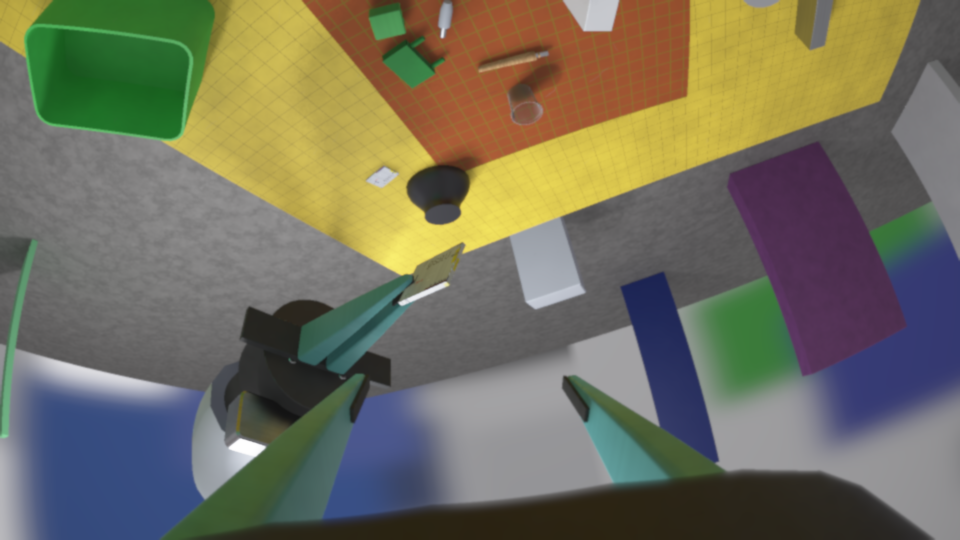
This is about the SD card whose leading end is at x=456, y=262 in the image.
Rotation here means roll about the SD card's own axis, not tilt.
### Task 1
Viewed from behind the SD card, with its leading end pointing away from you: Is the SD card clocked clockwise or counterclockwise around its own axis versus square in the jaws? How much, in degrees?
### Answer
counterclockwise, 18°

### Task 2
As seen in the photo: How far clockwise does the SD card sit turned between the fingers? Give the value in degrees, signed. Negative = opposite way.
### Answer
18

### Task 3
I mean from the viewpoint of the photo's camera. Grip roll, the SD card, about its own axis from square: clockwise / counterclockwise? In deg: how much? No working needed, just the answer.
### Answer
clockwise, 18°

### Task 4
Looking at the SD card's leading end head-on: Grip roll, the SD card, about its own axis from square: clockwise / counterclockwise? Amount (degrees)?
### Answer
clockwise, 18°
